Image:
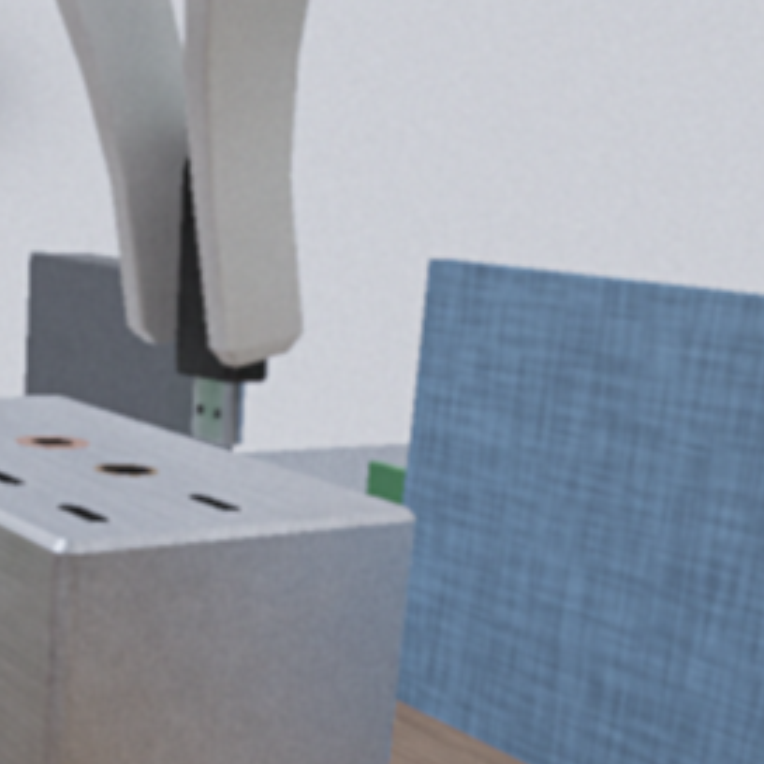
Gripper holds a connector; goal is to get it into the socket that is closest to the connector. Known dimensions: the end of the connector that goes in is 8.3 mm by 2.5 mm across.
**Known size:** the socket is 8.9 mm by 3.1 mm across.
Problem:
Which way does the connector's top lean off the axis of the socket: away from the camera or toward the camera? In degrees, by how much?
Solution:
away, 2°
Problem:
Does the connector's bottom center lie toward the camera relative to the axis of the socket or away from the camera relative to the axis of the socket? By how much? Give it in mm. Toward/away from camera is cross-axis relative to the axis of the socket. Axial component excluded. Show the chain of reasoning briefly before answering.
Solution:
Bottom at (217, 441), socket at (213, 503)
Gap along the axis ≈ 8.2 mm
Pushed straight in, it lands at (211, 513)
Its miss has a component of 10.1 px toward the camera
Scale that way ≈ 1.91 px/mm
Offset = 10.1 / 1.91 = 5.3 mm
So: toward, 5.3 mm
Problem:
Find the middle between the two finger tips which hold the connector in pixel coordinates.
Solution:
(214, 346)
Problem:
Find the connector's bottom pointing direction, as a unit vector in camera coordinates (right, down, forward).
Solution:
[-0.03, 0.98, 0.21]
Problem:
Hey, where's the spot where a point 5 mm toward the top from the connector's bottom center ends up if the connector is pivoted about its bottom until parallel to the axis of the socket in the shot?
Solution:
(220, 396)
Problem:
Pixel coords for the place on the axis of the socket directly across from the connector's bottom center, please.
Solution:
(218, 433)
